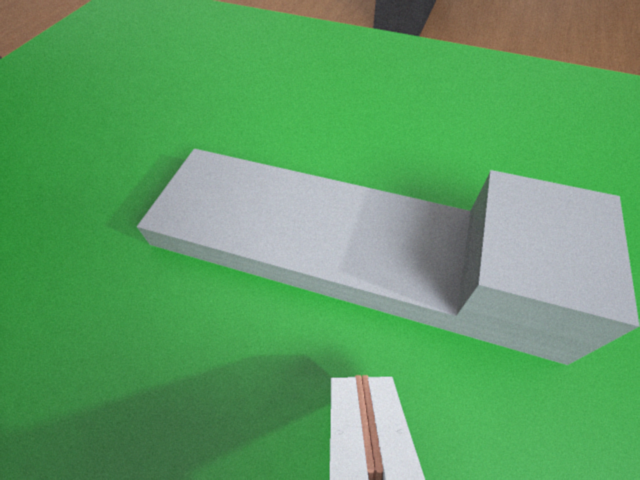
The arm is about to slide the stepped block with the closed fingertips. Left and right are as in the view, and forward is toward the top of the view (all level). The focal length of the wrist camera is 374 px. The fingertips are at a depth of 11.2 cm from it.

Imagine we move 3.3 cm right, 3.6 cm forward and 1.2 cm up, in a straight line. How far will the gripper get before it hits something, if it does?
About 3.6 cm

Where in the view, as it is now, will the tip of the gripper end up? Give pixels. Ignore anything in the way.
(458, 263)

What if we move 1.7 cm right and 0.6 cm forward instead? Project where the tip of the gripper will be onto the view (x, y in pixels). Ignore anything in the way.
(414, 368)
